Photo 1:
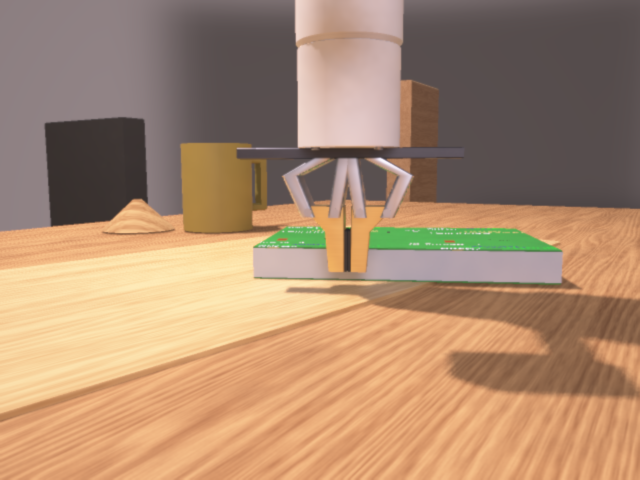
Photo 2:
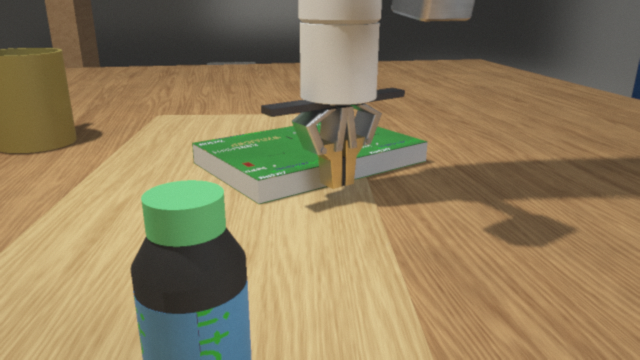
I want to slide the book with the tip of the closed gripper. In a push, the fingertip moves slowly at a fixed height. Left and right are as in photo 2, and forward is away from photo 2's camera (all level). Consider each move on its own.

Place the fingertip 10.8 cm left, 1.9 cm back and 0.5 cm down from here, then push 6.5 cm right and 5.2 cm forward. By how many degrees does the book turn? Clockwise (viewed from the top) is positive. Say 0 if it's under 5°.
-8

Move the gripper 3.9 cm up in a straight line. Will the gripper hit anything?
No

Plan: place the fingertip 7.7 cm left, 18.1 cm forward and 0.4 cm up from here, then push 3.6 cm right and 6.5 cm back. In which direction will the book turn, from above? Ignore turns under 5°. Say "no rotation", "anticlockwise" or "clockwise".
no rotation

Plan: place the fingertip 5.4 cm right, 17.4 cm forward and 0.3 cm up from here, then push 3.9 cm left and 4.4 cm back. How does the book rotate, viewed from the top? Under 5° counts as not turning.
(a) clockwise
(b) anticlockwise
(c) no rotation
c

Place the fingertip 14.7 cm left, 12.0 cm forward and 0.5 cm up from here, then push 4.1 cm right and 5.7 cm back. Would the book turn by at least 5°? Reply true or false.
true

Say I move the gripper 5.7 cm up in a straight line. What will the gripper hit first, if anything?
Nothing
